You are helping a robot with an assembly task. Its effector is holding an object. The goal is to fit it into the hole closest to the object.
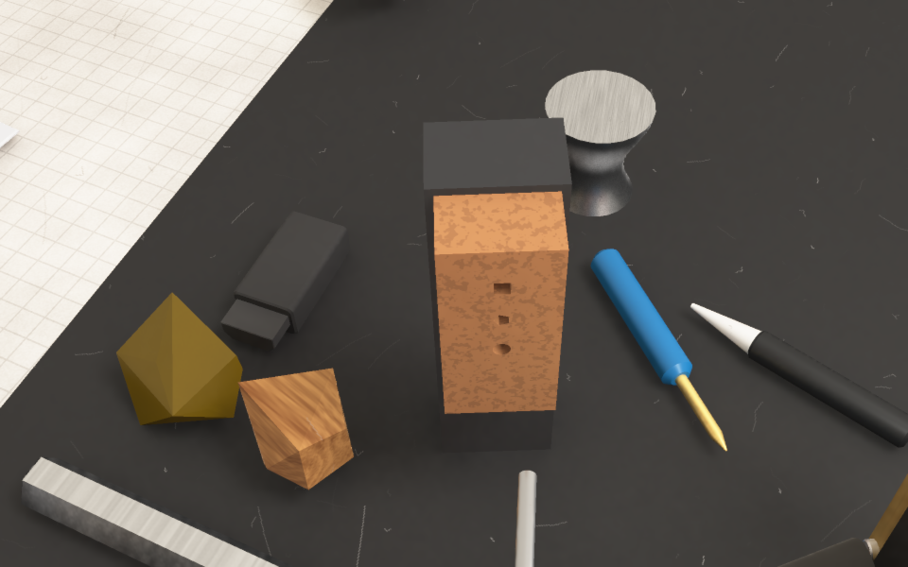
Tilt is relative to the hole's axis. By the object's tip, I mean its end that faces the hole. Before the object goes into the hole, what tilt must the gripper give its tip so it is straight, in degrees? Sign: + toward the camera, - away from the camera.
+7°
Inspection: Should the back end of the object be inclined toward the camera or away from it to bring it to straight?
The back end should be inclined 7° away from the camera.
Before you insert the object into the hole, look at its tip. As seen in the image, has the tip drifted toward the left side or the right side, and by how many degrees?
The right side, 5 degrees
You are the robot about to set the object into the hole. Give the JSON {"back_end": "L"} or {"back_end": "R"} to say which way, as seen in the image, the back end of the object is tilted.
{"back_end": "L"}
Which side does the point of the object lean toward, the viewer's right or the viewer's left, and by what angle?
The viewer's right, 5°
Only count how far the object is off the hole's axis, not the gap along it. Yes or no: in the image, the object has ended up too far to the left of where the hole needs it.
No
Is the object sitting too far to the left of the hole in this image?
No
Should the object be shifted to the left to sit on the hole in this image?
Yes
